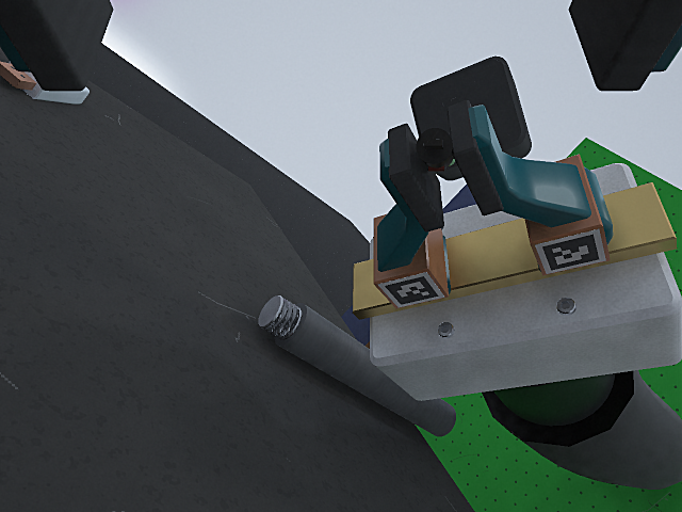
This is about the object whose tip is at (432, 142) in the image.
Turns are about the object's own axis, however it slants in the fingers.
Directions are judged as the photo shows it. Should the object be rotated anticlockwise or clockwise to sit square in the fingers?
Anticlockwise
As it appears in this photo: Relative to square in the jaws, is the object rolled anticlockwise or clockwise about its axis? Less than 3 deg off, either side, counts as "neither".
Clockwise
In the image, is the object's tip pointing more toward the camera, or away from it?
Toward
